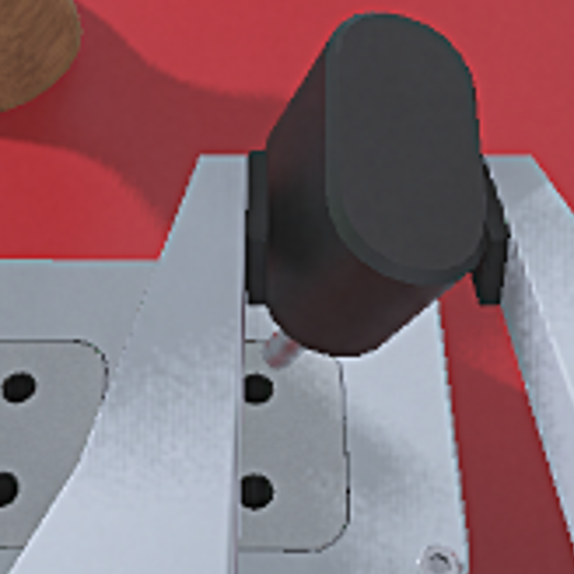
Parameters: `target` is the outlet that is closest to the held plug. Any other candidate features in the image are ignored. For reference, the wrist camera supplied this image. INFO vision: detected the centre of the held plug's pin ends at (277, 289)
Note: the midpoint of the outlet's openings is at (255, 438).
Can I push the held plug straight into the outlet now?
No. Tilt the held plug's top 19 degrees to the left and 10 degrees further from the camera, pivoting on its tip. Shift the held plug 4 mm to the left and 1 mm further from the camera. Then slide it straight in.

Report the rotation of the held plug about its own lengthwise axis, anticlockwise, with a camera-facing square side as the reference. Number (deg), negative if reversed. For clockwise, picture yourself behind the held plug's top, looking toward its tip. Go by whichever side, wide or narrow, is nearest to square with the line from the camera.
35
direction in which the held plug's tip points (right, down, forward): [-0.31, 0.48, 0.82]
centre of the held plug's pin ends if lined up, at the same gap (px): (251, 284)
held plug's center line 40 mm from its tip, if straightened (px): (279, 78)
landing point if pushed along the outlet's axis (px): (276, 443)
